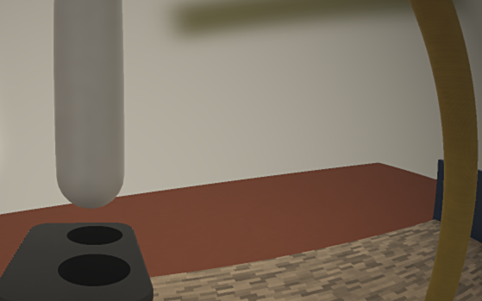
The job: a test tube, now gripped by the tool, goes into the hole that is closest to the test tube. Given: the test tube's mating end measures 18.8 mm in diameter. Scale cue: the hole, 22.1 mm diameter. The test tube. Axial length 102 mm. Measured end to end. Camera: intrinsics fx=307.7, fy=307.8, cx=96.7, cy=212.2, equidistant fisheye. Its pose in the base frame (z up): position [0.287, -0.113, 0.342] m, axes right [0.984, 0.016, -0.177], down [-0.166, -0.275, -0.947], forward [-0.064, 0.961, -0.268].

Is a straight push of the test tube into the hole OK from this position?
Yes. It's lined up and straight, so slide it straight in.
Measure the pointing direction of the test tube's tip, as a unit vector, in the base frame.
[-0.17, 0.00, -0.99]
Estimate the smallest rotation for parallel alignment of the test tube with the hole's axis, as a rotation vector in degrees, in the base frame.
[0, 0, 0]
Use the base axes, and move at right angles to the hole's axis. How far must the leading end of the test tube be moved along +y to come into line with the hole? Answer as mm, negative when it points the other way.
0
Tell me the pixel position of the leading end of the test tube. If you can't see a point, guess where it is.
(90, 206)
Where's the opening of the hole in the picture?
(94, 268)
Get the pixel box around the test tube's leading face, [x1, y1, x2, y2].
[84, 205, 97, 208]
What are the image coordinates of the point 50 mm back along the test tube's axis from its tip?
(88, 29)
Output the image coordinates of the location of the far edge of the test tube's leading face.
(90, 205)
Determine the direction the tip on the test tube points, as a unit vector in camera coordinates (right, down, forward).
[0.01, 0.96, 0.28]
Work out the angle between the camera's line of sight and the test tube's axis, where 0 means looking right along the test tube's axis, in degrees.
75°
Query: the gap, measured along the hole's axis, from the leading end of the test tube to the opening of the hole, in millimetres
19 mm
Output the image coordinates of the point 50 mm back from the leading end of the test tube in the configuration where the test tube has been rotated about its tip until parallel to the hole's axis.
(89, 29)
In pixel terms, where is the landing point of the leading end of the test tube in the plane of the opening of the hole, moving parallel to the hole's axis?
(91, 268)
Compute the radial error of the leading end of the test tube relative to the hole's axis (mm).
1 mm
